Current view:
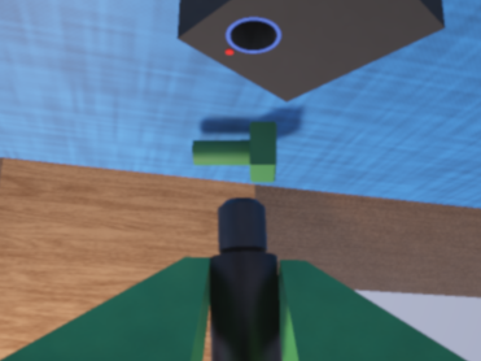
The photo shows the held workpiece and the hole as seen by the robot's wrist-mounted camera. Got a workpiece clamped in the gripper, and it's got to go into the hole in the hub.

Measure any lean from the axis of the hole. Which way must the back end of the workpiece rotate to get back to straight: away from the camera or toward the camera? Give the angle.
Toward the camera, 2°
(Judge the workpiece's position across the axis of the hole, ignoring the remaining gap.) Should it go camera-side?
Yes.
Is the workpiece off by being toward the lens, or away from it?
Away from the lens, 5.9 mm.
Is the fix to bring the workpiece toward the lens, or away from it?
Toward the lens, 5.9 mm.
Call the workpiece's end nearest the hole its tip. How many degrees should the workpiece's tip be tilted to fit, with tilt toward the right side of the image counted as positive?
3°
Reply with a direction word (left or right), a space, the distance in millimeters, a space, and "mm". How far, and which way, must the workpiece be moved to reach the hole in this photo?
right 2.5 mm
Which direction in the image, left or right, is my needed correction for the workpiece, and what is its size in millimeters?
Right, 2.5 mm
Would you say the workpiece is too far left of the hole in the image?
Yes
